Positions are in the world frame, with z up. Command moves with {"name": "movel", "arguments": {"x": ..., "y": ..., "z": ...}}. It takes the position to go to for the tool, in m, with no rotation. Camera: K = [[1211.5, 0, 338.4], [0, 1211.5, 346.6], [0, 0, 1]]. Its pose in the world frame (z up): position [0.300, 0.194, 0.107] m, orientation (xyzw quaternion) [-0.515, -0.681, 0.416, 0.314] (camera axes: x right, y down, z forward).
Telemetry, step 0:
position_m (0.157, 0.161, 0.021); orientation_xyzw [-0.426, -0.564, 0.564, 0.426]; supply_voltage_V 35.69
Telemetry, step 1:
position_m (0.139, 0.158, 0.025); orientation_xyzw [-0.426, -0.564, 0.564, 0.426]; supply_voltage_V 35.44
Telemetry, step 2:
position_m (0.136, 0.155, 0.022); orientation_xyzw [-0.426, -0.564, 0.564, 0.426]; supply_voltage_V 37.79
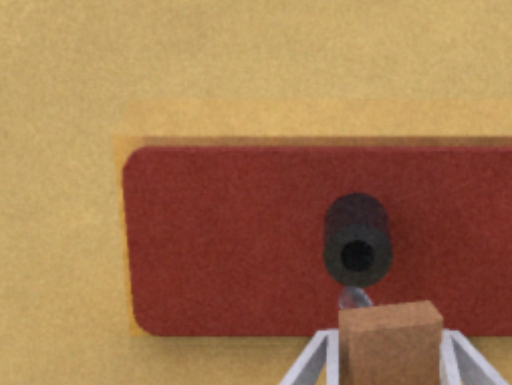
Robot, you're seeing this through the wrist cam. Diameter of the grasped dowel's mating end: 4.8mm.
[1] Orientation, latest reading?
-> [-0.426, -0.564, 0.564, 0.426]
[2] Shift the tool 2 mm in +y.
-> {"name": "movel", "arguments": {"x": 0.136, "y": 0.157, "z": 0.022}}
